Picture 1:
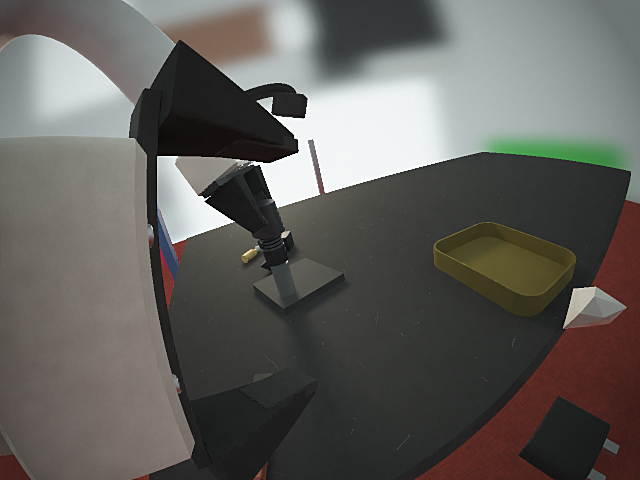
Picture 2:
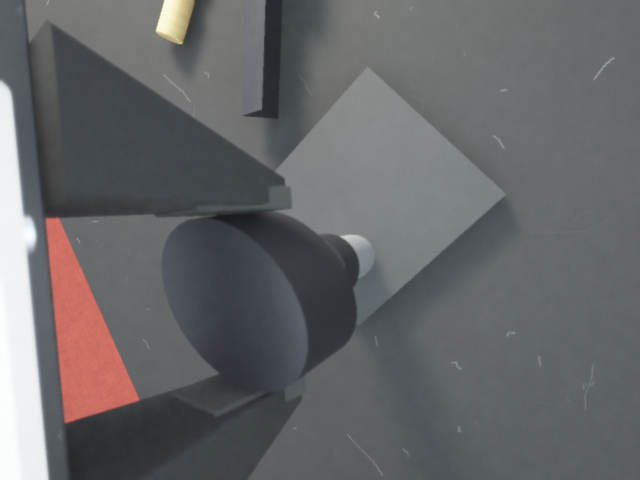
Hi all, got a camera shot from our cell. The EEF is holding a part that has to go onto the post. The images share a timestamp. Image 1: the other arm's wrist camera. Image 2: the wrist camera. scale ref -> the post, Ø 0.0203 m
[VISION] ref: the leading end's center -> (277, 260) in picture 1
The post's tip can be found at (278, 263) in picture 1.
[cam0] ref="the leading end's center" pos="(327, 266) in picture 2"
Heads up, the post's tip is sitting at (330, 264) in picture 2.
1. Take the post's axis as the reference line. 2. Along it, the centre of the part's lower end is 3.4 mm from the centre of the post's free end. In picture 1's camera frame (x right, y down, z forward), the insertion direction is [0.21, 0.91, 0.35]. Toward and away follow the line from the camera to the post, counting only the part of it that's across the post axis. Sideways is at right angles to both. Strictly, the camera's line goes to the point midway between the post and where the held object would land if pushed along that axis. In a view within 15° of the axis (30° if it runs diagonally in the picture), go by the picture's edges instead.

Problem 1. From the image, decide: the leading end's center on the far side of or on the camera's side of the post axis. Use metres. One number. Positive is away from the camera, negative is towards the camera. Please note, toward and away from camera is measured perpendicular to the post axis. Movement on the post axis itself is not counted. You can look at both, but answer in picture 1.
0.000

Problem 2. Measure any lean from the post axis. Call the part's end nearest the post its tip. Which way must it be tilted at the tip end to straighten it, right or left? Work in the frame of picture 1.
left

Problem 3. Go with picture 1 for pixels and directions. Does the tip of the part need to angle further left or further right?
Further left
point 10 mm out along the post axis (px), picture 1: (276, 255)
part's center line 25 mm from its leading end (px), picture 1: (270, 240)
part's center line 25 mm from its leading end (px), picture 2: (301, 276)
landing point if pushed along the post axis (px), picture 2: (329, 265)
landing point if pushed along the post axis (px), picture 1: (278, 263)

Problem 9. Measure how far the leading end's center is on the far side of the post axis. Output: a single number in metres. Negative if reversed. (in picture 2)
0.000
